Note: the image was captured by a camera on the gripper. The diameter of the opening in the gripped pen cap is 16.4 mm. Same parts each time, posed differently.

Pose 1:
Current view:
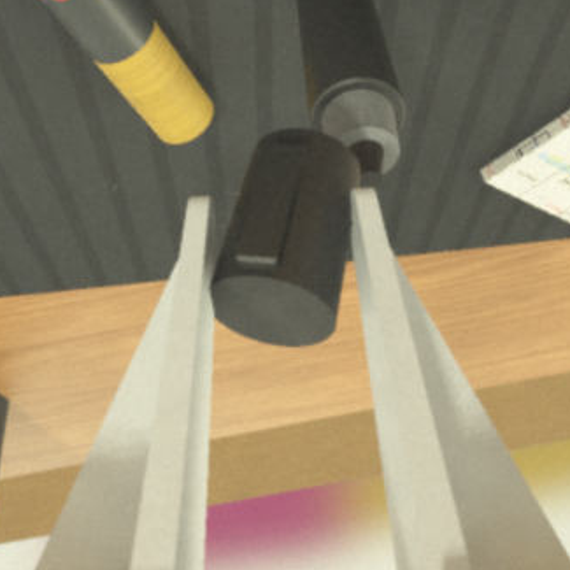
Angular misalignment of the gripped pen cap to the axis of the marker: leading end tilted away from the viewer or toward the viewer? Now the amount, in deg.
toward, 4 degrees

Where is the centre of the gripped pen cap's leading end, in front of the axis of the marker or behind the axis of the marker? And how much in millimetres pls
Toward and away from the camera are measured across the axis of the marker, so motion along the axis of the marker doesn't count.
in front, 10 mm

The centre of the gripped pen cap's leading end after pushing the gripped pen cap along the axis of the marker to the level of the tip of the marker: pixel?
(304, 148)

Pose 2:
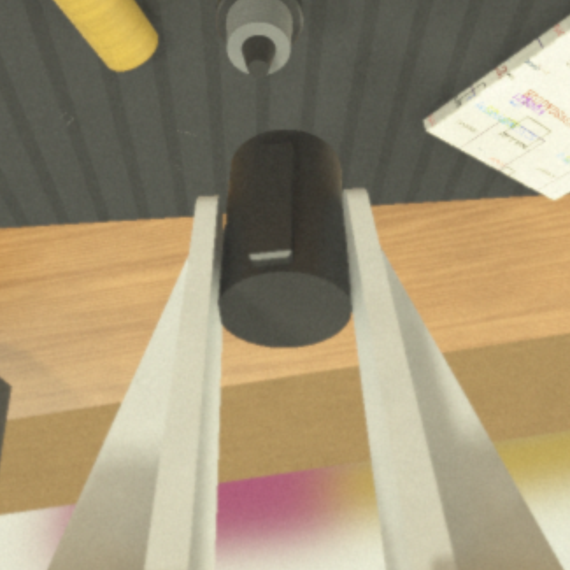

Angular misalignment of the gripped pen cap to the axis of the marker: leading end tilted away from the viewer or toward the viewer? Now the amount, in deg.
toward, 1 degree

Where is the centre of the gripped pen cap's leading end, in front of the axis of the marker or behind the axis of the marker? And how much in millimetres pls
0 mm

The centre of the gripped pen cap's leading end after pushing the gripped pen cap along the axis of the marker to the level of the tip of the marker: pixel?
(283, 69)

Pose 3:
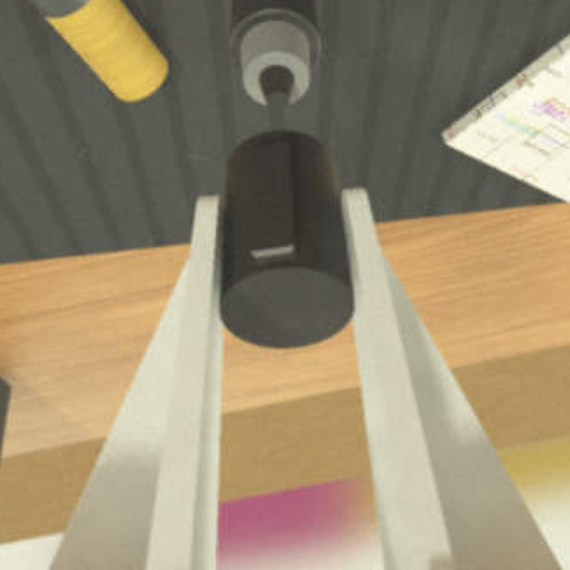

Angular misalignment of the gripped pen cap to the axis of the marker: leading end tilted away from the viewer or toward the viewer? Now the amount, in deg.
0 degrees

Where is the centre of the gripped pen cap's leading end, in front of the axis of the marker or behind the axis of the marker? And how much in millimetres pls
0 mm

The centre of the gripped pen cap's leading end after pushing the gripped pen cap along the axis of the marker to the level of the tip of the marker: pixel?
(277, 101)

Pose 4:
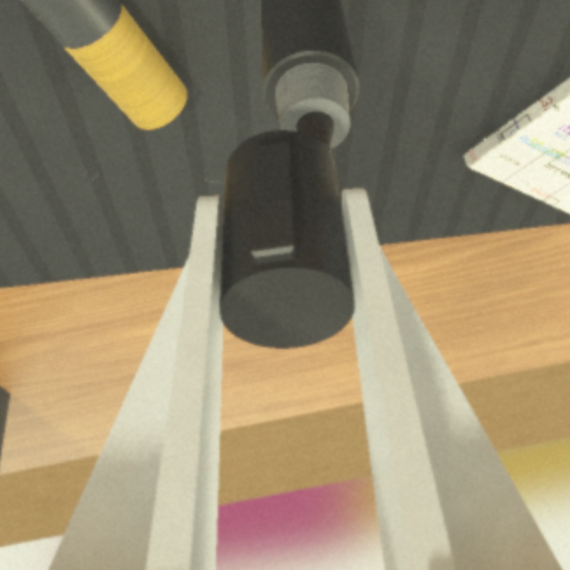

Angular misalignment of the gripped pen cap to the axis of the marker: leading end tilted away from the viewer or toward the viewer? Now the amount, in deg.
0 degrees

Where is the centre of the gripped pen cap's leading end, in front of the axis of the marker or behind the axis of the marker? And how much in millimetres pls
in front, 4 mm

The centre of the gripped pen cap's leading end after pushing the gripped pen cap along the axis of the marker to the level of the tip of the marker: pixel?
(279, 139)

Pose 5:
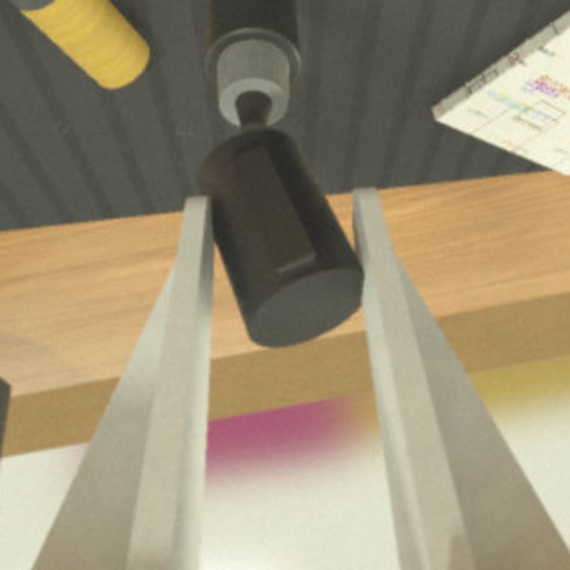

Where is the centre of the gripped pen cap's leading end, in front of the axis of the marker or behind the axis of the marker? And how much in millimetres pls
in front, 4 mm

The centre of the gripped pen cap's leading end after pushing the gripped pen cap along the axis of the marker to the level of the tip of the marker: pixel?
(248, 115)

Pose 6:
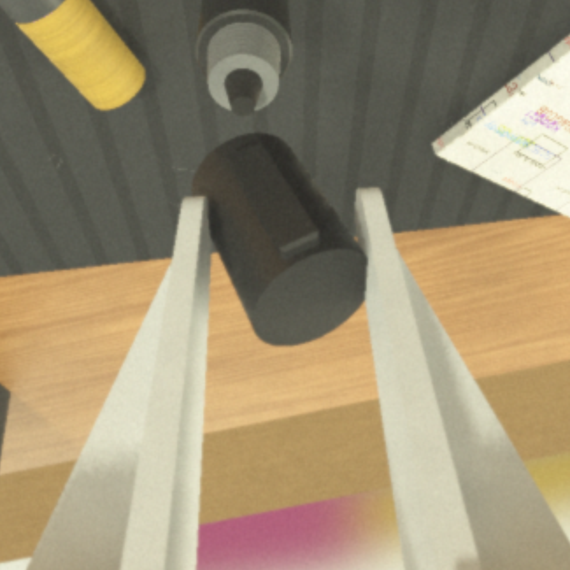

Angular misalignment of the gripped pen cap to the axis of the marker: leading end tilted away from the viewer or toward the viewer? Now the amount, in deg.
away, 3 degrees

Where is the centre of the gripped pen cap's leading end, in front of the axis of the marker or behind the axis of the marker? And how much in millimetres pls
behind, 4 mm

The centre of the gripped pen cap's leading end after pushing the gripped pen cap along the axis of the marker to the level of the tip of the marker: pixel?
(245, 125)

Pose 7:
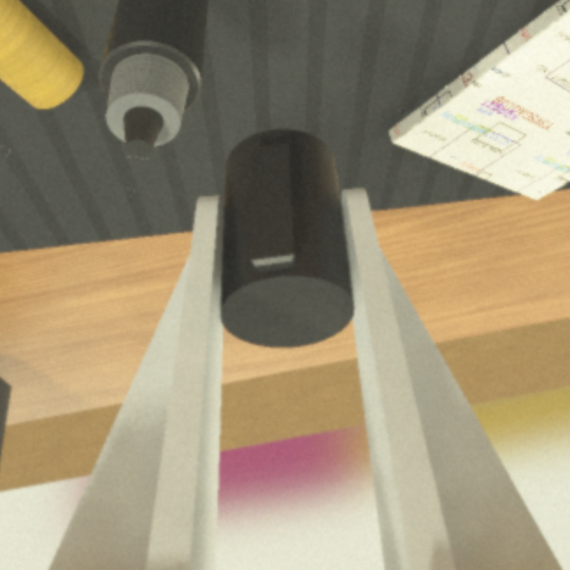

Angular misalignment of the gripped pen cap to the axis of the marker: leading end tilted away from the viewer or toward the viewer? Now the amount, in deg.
0 degrees

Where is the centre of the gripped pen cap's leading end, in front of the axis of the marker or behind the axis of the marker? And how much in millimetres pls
in front, 4 mm

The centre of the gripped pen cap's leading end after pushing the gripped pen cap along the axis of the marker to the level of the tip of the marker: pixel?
(279, 139)
